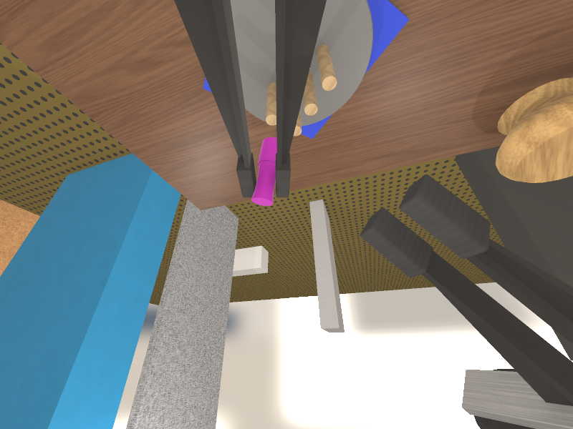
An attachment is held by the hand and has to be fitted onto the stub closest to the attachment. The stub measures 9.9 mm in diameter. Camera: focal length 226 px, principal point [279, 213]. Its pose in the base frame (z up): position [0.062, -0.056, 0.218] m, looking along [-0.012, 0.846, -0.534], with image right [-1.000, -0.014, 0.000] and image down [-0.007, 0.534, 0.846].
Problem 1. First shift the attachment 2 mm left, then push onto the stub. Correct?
Not yet. Swing the attachment's rear end 8.6 degrees right and 15.2 degrees closer to the camera, pivoting on its leading end. Then make that move, and guide it straight on.

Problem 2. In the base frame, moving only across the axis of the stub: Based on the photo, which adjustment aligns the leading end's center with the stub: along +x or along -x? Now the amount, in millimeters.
+x, 2 mm

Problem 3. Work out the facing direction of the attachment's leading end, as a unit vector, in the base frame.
[-0.16, -0.26, -0.95]

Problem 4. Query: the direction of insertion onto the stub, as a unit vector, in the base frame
[0.00, 0.00, -1.00]

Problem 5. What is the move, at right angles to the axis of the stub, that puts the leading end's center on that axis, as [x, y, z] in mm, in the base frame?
[1.6, 0.0, 0.0]
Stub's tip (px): [272, 120]
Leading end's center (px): [273, 143]
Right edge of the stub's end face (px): [278, 120]
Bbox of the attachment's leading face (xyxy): [262, 136, 284, 150]
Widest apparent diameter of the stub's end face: 12 px
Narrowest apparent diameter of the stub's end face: 11 px
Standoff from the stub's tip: 28 mm
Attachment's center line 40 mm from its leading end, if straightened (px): [272, 187]
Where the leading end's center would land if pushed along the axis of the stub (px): [274, 120]
